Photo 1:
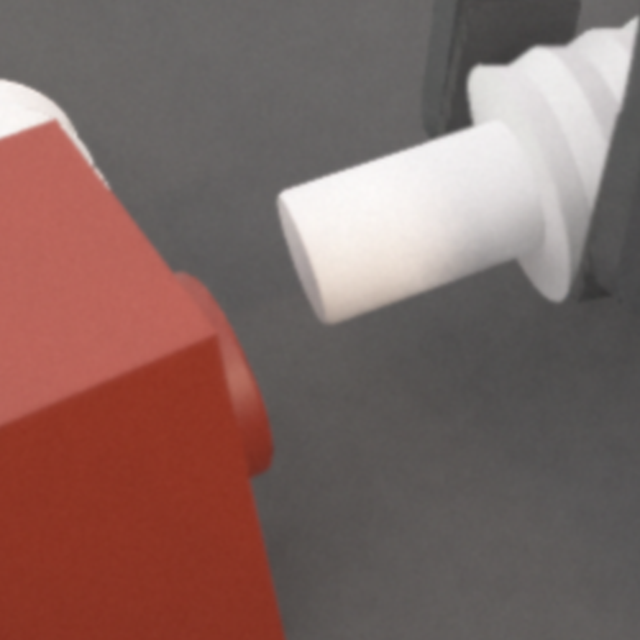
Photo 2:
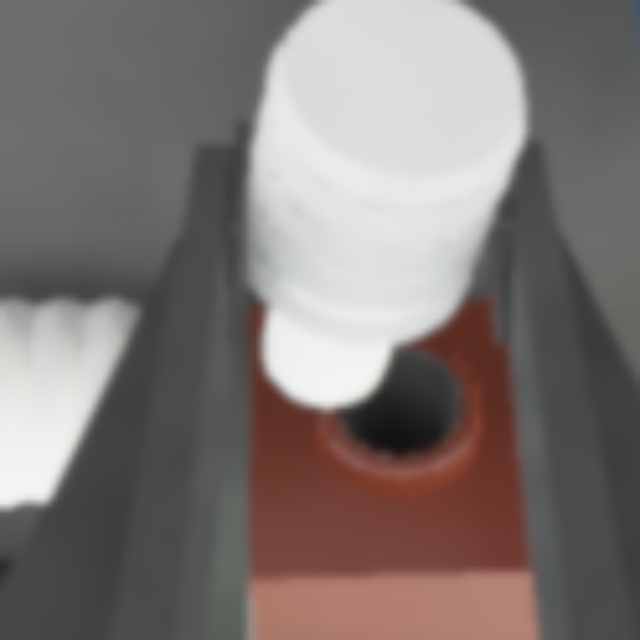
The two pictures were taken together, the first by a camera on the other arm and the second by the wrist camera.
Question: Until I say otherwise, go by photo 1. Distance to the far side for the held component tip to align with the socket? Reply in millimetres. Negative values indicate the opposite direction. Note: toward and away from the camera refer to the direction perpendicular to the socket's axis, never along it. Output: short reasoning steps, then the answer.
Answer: Photo 1: tip at [301, 260], socket at [226, 370]
Photo 2: tip at [323, 352], socket at [398, 401]
Let g be the gap along the axis, d the offset away from photo 1's camera, and s the offset downward in photo 1
s ≈ -6.1 mm
In photo 1 it looks 9.6 mm out along the axis: 0.98 g - 0.21 d = 9.6
In photo 2 it looks -7.9 mm across the axis (right is positive): -0.8 d + 0.61 s = -7.9
Solving: g = 10.9 mm, d = 5.2 mm
Answer: -5.2
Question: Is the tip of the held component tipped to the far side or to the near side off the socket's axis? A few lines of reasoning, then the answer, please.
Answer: Tip at [301, 260]
20 mm back along its center line: [510, 187]
If it were straight, that would be at [496, 179]
The difference has a component of 13.4 px to the near side
At about 4.36 px/mm, that's 13.4 / 4.36 = 3.1 mm
Its rear end leans asin(3.1 / 20) = 9° that way, so its tip points to the far side
Answer: Far side
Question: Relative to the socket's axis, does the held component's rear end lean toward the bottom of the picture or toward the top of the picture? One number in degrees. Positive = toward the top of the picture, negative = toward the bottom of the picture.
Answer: -3
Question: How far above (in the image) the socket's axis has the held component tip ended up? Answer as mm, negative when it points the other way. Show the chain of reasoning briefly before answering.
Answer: Tip at [301, 260], socket at [226, 370]
Gap along the axis ≈ 10.9 mm
Pushed straight in, it lands at [185, 308]
Its miss has a component of 73.1 px toward the top of the picture
Scale that way ≈ 12.07 px/mm
Offset = 73.1 / 12.07 = 6.1 mm
Answer: 6.1
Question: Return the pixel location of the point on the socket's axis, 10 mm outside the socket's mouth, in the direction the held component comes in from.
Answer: [335, 322]
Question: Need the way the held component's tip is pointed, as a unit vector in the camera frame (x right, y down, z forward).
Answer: [-0.90, 0.33, -0.27]
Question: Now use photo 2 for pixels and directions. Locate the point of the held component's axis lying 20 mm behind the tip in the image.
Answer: [354, 244]
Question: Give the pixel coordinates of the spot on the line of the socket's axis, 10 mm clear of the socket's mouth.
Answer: [400, 347]
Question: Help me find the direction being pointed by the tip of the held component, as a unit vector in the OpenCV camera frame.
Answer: [-0.16, 0.65, 0.74]
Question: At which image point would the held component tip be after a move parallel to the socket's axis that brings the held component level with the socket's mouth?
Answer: [324, 411]
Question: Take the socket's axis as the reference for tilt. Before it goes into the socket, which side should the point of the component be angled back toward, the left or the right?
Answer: It should be angled back toward the right.
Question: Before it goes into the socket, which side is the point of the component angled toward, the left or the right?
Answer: It's angled toward the left.
